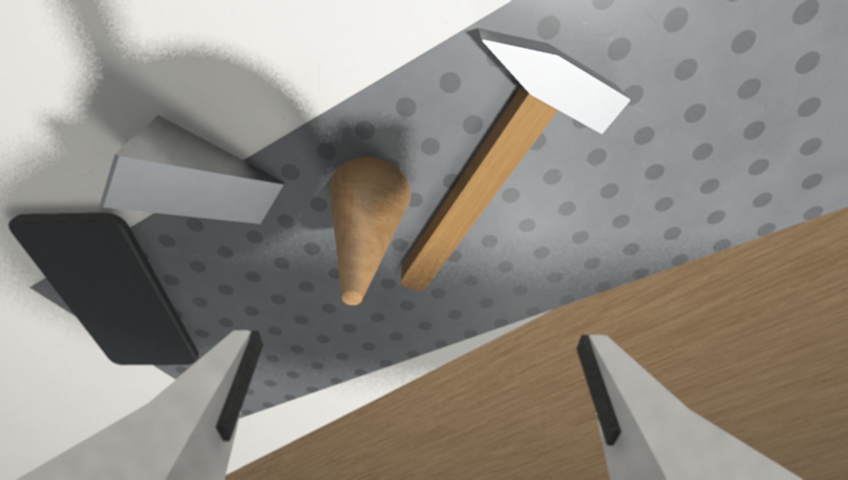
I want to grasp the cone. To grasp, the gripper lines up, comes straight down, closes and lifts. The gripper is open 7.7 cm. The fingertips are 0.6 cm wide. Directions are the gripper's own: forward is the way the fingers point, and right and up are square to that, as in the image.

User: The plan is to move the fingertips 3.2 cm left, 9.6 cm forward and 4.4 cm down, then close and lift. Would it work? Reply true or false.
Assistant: false

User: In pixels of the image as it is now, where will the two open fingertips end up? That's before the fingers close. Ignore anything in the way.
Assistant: (271, 233) and (435, 235)

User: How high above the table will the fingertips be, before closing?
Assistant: 7.0 cm

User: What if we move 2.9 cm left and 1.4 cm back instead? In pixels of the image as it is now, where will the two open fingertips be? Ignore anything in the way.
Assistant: (107, 387) and (460, 391)

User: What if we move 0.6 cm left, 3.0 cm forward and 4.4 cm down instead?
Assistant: (295, 348) and (510, 351)

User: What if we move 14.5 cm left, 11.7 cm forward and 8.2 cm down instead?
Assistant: (91, 261) and (230, 262)

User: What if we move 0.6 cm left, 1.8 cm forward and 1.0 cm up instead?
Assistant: (250, 256) and (547, 260)

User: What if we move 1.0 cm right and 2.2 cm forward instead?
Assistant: (319, 274) and (592, 277)

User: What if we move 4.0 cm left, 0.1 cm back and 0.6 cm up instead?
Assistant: (83, 321) and (416, 325)

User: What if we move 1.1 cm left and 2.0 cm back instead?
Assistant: (180, 412) and (548, 416)
